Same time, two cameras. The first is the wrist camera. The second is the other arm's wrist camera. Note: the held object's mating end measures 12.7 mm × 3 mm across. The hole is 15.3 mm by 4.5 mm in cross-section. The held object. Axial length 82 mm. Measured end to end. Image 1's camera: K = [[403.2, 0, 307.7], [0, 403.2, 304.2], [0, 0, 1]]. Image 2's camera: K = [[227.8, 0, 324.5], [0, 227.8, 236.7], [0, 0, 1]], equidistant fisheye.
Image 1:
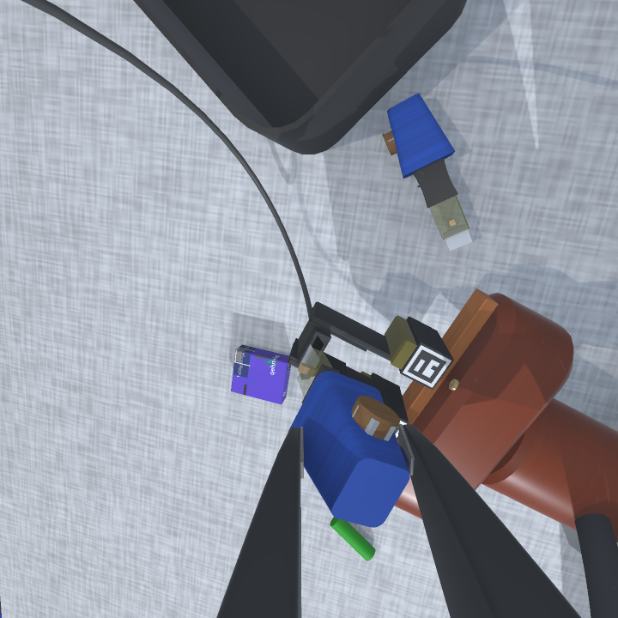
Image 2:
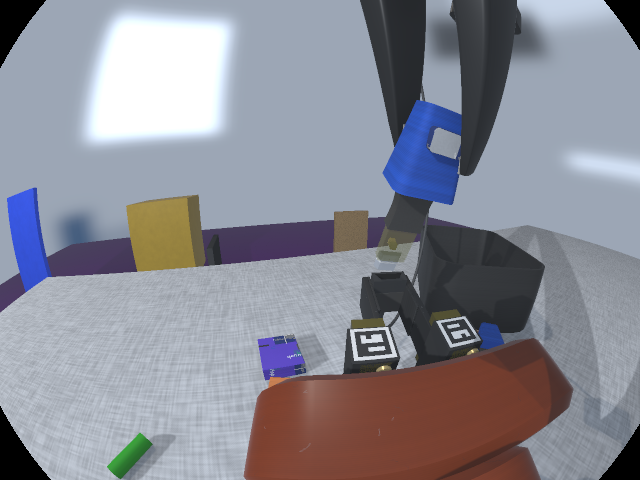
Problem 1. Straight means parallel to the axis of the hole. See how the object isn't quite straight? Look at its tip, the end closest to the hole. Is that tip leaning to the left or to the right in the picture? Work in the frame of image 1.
Left
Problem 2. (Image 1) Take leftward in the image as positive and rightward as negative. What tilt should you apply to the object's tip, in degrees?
-10°
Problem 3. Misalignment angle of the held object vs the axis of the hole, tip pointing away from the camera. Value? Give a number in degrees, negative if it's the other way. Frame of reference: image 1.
4
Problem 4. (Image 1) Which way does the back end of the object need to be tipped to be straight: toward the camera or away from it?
The back end needs to be tipped away from the camera.
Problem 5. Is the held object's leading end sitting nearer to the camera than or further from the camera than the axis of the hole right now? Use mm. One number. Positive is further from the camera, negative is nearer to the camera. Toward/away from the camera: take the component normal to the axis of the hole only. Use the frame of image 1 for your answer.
1.0
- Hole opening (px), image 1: (314, 351)
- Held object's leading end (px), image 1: (306, 357)
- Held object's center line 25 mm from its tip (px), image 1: (319, 384)
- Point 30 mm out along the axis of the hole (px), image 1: (316, 389)
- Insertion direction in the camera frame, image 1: [-0.02, -0.36, 0.93]
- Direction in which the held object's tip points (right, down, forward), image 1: [-0.19, -0.28, 0.94]
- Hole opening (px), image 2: (389, 276)
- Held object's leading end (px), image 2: (384, 268)
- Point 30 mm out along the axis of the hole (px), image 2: (398, 226)
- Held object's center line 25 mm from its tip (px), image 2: (401, 230)
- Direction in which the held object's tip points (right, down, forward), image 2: [-0.15, 0.79, 0.59]
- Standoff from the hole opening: 3.6 mm
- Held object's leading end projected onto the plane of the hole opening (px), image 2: (383, 273)
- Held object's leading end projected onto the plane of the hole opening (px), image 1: (306, 353)
